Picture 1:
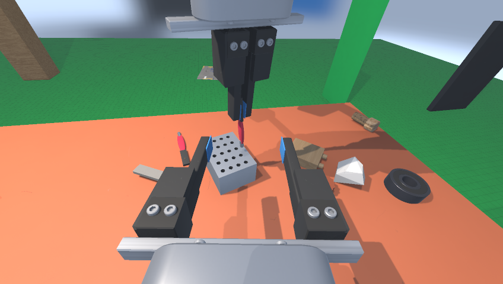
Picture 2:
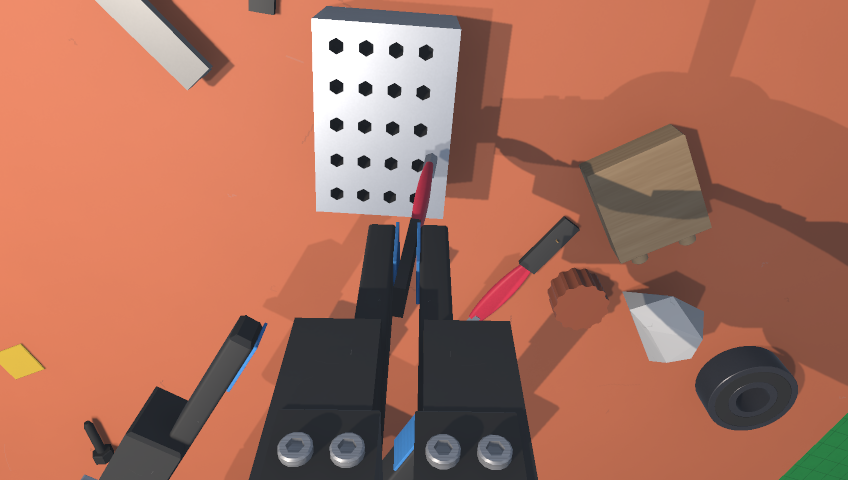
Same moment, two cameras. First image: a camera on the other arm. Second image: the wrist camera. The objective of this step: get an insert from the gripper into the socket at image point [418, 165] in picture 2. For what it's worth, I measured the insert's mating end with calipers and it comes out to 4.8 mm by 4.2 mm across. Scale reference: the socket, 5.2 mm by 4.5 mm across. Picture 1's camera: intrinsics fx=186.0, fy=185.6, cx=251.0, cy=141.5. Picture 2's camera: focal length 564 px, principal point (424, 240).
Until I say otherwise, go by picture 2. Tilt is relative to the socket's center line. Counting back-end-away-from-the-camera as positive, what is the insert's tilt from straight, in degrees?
6 degrees
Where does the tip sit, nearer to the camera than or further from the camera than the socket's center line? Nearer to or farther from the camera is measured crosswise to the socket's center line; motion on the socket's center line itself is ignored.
nearer
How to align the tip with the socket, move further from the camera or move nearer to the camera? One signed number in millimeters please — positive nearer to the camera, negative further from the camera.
-5.8
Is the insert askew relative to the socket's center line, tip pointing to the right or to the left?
right
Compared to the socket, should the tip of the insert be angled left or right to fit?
Left.
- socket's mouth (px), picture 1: (240, 155)
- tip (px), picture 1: (241, 146)
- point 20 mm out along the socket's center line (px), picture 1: (241, 143)
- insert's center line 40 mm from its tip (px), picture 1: (240, 123)
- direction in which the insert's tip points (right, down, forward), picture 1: [-0.01, 0.65, 0.76]
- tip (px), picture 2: (431, 158)
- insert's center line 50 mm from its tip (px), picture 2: (412, 239)
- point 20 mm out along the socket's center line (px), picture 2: (417, 187)
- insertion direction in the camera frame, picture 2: [0.00, -0.48, 0.87]
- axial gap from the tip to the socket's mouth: 8.2 mm
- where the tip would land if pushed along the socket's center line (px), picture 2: (431, 150)
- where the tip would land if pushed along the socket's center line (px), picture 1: (241, 151)
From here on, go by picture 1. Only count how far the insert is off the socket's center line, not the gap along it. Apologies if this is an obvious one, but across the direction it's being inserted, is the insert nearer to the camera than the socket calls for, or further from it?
further
